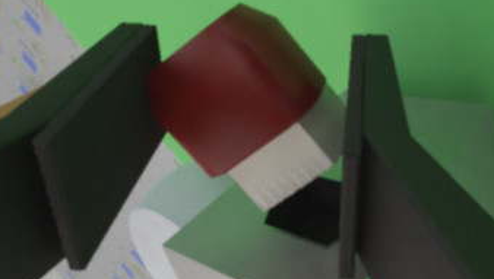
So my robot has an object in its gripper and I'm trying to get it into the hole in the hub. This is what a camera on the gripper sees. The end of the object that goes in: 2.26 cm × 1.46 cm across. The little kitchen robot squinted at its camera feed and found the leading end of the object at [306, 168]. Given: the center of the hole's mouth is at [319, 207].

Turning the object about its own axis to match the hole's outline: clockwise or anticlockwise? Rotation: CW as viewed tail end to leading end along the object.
Clockwise
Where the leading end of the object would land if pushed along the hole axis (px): [319, 207]
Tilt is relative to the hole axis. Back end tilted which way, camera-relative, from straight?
Away from the camera.
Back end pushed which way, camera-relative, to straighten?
Toward the camera.
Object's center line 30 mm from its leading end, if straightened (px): [255, 20]
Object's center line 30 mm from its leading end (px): [198, 43]
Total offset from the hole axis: 0 mm
